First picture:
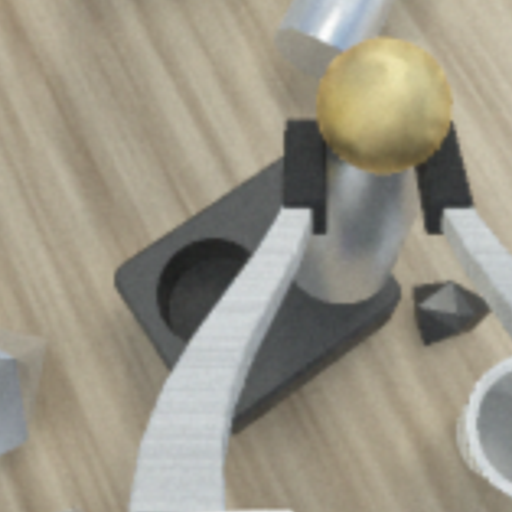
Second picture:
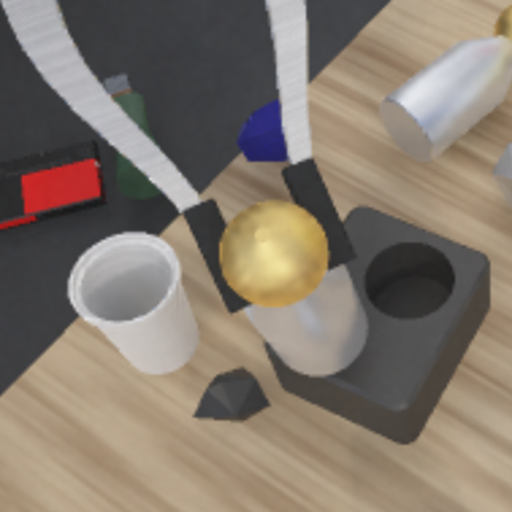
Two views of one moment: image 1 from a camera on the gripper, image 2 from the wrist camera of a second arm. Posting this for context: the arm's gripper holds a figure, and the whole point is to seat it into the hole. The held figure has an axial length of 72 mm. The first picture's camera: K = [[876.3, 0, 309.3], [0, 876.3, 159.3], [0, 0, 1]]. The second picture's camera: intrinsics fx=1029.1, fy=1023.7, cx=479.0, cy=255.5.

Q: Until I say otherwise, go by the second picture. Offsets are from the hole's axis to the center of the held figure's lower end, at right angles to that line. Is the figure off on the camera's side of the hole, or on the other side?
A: the camera's side
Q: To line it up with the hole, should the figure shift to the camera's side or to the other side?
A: the other side
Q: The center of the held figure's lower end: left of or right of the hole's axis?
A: left
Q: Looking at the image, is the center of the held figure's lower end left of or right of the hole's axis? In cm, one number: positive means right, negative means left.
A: -2.74
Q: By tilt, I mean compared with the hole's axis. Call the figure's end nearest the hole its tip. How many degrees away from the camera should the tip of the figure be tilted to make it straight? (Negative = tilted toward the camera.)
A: -12°
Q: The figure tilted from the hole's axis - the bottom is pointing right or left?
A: right
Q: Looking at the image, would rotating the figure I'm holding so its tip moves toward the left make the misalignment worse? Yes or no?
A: No
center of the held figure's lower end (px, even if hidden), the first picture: (338, 251)
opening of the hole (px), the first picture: (211, 291)
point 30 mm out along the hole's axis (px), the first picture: (196, 262)
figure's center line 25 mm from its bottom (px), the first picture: (354, 201)
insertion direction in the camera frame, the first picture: [0.00, 0.34, 0.94]
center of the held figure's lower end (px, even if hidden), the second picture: (320, 330)
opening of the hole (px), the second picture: (409, 279)
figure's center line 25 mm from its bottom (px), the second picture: (303, 302)
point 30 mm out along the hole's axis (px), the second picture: (401, 222)
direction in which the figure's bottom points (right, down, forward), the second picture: [0.02, 0.34, 0.94]
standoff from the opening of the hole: 0.87 cm
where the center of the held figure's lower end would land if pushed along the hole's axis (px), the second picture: (324, 344)
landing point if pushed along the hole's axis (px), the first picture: (337, 260)
